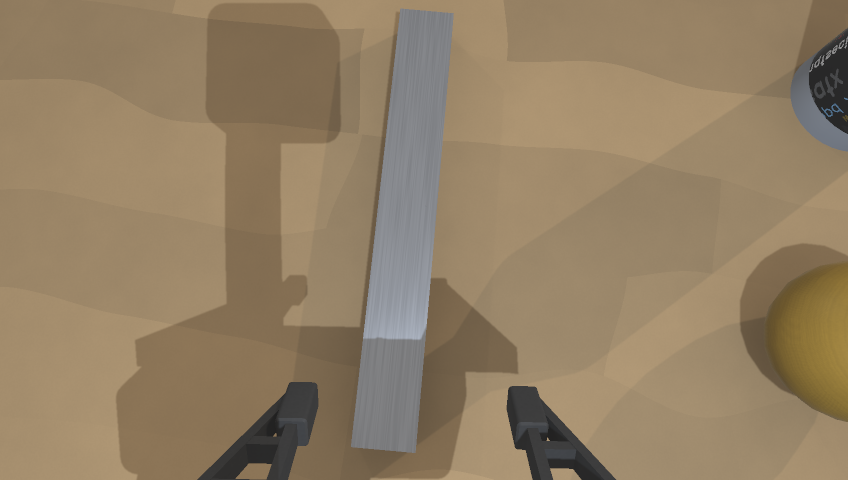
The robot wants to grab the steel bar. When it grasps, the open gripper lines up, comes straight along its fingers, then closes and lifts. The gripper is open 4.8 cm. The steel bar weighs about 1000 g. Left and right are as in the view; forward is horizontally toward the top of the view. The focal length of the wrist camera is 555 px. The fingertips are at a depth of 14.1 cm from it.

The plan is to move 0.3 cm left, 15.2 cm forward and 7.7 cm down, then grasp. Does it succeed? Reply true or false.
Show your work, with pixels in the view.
Open fingertips: [355, 39] and [461, 42]
Their height above the table: 5.6 cm
Way in: clear.
Between the pads: nothing. They close 4.1 cm short of it.
Answer: false

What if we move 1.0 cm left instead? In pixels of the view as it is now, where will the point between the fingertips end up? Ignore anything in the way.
[375, 397]

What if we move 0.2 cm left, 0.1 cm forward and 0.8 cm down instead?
[406, 392]

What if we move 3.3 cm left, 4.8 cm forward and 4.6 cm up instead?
[240, 147]

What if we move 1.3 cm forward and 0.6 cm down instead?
[413, 344]

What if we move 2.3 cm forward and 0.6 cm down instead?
[413, 309]

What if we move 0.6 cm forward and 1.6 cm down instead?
[413, 370]

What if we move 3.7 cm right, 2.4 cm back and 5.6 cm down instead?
[520, 461]

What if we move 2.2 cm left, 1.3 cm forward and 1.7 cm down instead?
[335, 347]
